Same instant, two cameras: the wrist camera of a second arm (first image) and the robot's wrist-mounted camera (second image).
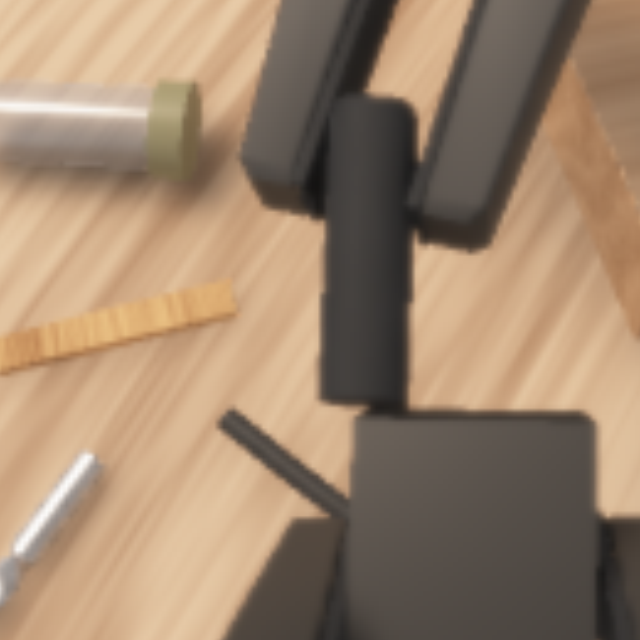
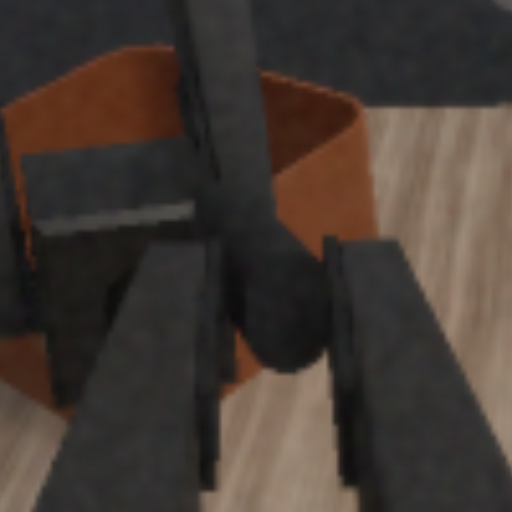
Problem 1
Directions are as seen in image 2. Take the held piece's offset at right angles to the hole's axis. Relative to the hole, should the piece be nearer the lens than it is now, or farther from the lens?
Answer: Farther
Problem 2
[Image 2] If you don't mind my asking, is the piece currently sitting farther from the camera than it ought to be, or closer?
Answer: closer
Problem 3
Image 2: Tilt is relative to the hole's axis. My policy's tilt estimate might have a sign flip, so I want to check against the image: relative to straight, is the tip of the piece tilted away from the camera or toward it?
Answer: The tip is tilted away from the camera.
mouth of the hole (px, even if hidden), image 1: [476, 433]
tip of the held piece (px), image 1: [364, 402]
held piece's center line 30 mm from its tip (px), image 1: [376, 117]
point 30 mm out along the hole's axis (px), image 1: [484, 175]
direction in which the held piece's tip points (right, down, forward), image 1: [-0.01, 0.99, -0.10]
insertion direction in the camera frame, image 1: [-0.01, 0.97, -0.23]
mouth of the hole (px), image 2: [145, 320]
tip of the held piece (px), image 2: [228, 233]
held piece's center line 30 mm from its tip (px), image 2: [288, 311]
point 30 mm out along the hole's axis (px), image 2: [190, 447]
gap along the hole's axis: 0.9 mm
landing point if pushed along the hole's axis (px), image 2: [226, 230]
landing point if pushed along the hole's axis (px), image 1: [363, 412]
